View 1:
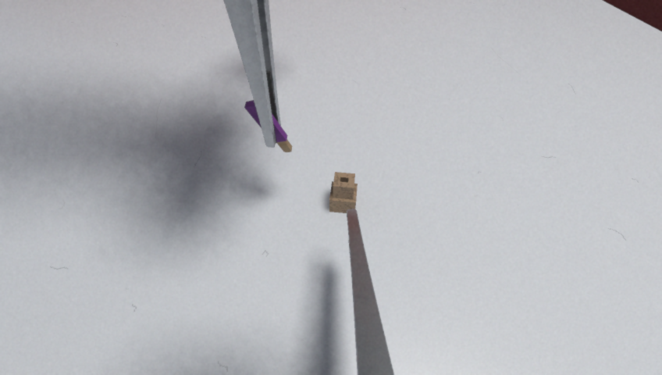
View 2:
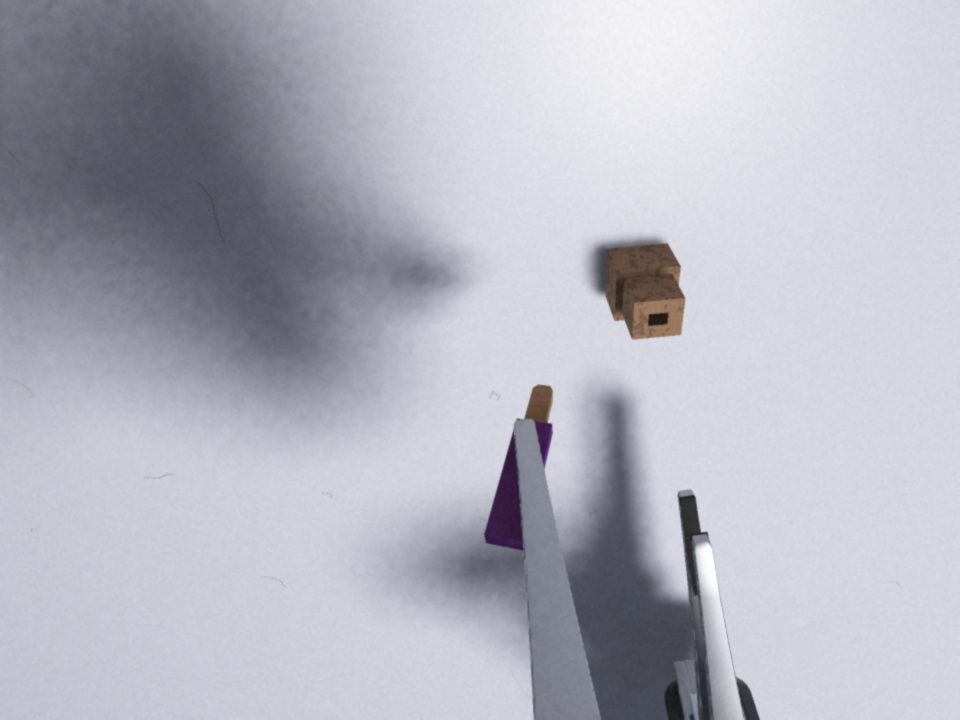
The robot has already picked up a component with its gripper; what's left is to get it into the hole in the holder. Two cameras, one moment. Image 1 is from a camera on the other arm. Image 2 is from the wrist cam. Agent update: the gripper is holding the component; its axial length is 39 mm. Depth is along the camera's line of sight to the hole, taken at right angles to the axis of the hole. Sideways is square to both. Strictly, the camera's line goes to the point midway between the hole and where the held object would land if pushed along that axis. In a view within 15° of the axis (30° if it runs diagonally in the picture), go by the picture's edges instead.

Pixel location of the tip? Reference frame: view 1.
(289, 150)
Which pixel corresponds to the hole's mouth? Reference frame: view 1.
(344, 179)
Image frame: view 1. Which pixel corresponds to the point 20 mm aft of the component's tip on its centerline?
(272, 128)
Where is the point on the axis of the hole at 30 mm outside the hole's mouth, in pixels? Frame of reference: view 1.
(346, 143)
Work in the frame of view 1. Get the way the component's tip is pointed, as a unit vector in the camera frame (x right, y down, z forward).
[0.33, 0.47, 0.82]
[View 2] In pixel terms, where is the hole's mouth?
(658, 319)
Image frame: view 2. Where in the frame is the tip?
(544, 387)
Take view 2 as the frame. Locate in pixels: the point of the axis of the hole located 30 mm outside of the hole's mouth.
(693, 397)
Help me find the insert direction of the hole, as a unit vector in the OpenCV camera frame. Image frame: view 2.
[-0.04, -0.60, 0.80]
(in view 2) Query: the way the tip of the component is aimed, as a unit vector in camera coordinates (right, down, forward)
[0.25, -0.73, 0.63]
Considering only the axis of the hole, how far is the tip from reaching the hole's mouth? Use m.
0.022 m
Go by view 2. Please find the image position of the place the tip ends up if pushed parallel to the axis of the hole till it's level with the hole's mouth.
(534, 332)
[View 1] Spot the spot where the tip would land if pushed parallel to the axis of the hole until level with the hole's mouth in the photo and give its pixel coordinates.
(293, 176)
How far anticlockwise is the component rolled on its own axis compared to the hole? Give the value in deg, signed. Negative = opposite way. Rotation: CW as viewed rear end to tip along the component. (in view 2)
0
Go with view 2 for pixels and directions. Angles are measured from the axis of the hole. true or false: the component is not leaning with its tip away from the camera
true
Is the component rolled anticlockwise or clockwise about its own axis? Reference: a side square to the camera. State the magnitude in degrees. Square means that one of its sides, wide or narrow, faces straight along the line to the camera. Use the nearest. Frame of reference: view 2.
Anticlockwise, 11°
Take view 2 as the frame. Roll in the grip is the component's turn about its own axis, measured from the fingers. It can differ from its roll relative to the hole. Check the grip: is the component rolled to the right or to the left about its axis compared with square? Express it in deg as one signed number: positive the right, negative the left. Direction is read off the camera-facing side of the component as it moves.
+2
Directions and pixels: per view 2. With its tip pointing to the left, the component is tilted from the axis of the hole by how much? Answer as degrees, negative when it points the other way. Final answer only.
-20
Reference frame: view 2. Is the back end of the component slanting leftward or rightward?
It slants leftward.
